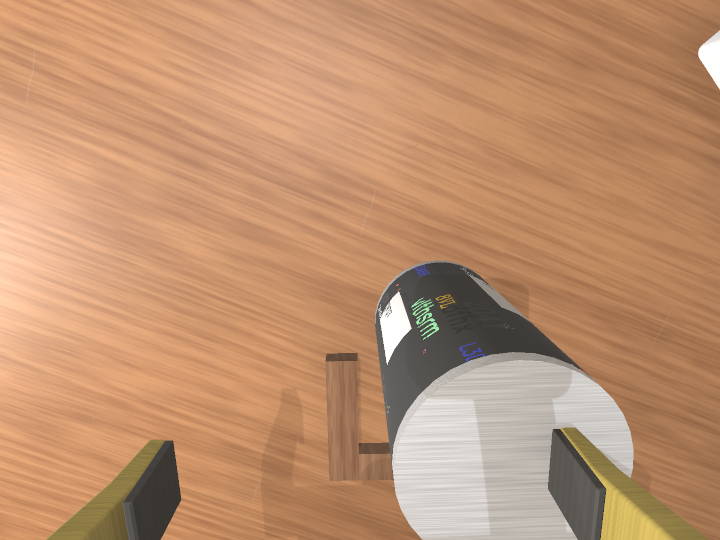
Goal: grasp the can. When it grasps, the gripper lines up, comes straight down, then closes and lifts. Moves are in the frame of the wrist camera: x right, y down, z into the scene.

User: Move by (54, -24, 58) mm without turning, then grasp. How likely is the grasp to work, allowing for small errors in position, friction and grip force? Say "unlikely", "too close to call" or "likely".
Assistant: too close to call
